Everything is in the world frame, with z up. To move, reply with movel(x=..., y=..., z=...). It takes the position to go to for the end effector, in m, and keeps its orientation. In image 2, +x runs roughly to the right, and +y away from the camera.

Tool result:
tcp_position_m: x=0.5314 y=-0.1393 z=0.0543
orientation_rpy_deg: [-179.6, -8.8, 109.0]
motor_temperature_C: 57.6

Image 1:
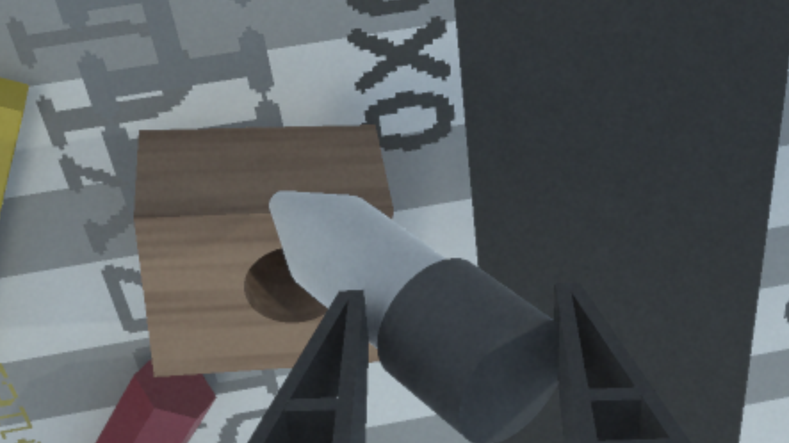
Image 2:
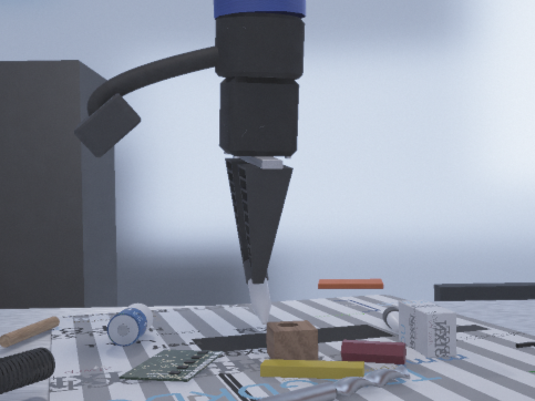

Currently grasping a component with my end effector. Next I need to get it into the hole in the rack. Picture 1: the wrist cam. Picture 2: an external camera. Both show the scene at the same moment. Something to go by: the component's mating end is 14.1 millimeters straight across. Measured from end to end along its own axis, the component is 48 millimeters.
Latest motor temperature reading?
57.6 C
